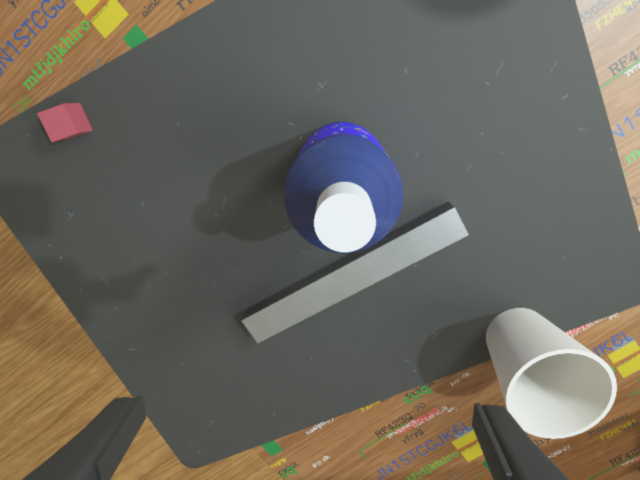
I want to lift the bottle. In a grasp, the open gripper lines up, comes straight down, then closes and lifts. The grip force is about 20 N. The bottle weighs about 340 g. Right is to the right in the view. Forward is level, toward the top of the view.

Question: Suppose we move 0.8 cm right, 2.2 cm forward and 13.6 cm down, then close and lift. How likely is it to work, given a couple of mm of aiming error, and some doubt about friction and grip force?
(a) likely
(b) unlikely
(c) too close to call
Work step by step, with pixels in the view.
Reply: Open fingertips: [268, 184] and [414, 184]
Their height above the table: 15.0 cm
Way in: clear.
The fingers overlap it by 2.1 cm from their tips.
They meet a corner or a slope.
That's too steep for friction to hold.
Answer: b
